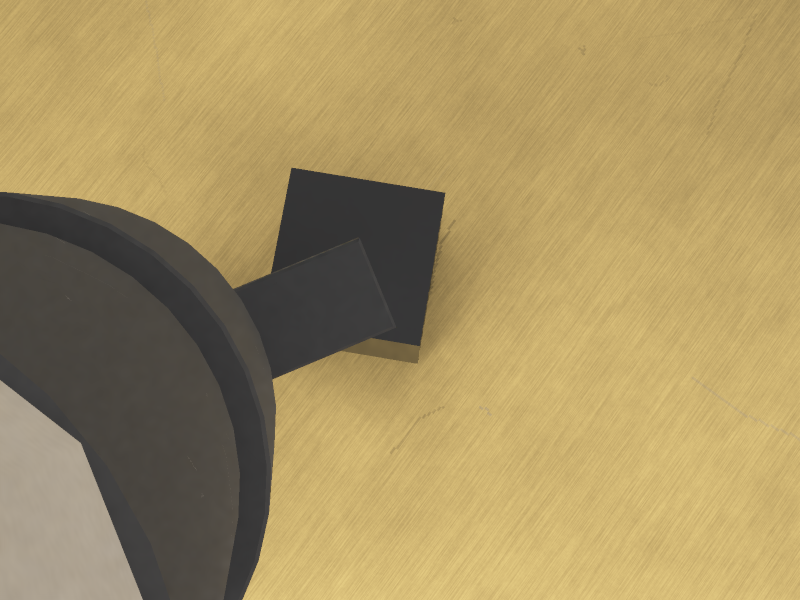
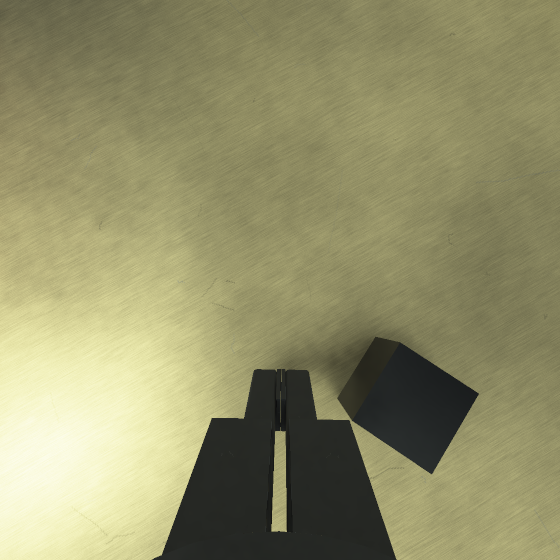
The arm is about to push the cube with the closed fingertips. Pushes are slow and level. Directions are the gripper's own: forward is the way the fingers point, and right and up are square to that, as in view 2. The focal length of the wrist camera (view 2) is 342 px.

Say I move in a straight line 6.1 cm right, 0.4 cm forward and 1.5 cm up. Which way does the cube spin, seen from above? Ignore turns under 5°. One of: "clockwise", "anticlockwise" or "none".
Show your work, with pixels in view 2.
The push goes from (281, 382) to (397, 353).
In view 2, it goes mostly right.
The center of mass is at (399, 396).
The push's line passes above the center of mass.
Pushing right, above the center of mass, turns it clockwise.
Answer: clockwise
